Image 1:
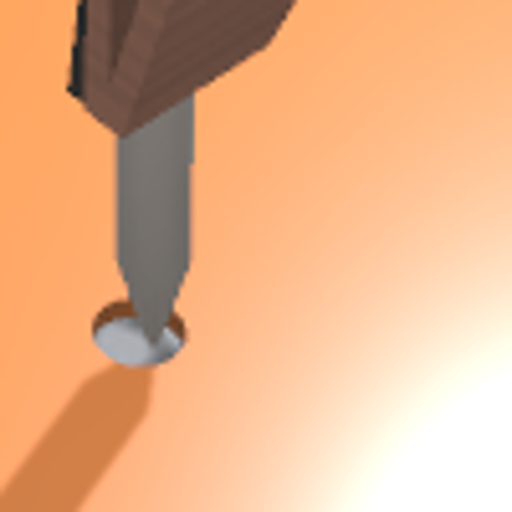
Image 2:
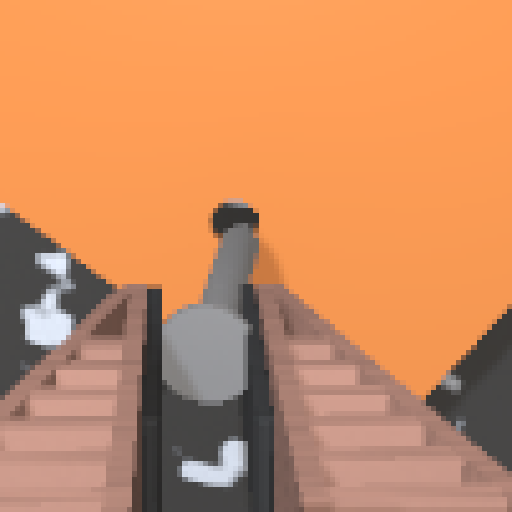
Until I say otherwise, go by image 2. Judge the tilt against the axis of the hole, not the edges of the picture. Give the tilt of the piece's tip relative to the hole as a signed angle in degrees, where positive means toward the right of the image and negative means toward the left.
+6°

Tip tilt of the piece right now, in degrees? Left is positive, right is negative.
-6°

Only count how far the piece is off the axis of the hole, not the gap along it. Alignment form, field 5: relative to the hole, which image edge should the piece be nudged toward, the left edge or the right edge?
Left edge

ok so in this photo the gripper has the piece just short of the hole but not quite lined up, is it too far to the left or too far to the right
too far to the right

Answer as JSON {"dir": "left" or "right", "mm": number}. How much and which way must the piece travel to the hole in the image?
{"dir": "left", "mm": 1}
